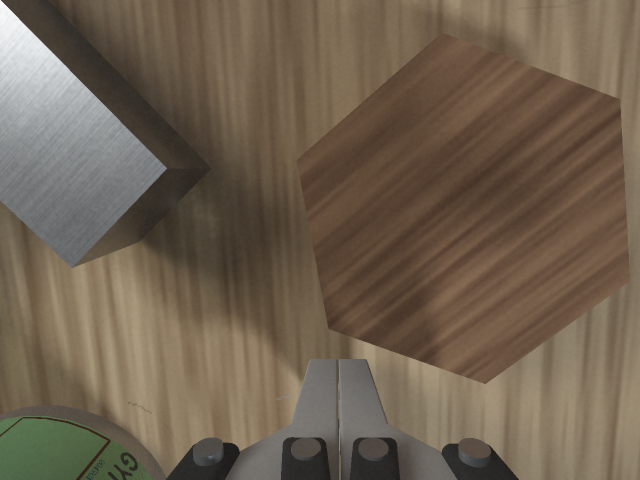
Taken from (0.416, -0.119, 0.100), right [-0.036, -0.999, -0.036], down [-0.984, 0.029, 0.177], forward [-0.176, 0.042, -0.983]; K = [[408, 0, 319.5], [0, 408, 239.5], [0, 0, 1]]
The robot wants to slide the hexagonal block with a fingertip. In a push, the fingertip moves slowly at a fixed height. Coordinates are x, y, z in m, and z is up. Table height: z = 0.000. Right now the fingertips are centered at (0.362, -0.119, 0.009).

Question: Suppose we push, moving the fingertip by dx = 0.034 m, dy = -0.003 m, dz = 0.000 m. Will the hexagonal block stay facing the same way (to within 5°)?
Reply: No
